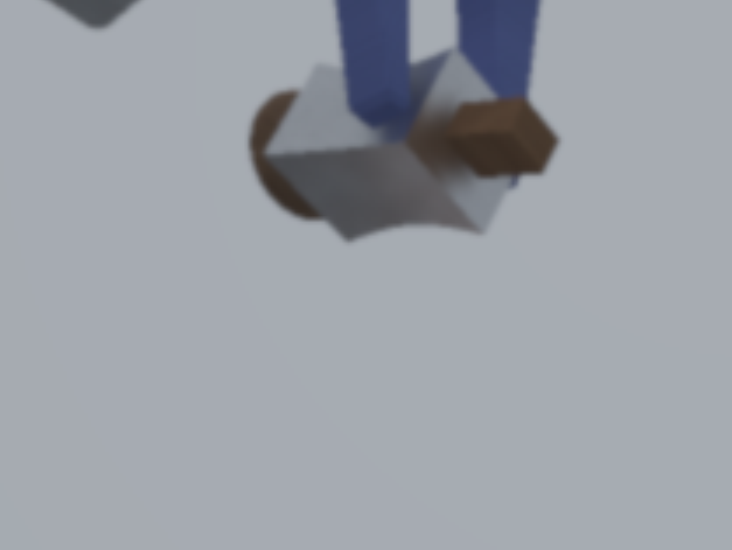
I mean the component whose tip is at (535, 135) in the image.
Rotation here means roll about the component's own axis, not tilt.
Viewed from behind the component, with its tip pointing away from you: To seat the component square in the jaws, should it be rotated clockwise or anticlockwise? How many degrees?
Clockwise, 12°
